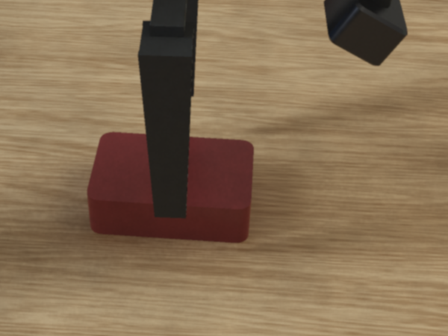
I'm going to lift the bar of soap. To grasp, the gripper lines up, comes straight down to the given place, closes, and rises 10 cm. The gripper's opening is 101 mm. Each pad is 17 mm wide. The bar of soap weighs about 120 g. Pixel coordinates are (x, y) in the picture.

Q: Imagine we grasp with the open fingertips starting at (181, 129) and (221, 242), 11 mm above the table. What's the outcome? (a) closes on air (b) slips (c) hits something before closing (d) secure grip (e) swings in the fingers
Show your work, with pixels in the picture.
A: Way in: clear.
The fingers overlap it by 17 mm from their tips.
Width at the pads: 65 mm
Once gripped, the pads press on it about 10° from head-on.
Weight: about 120 g
Center of mass: (172, 186), 18 mm horizontally from the middle of where it's gripped
The pads can hold that.
Answer: d
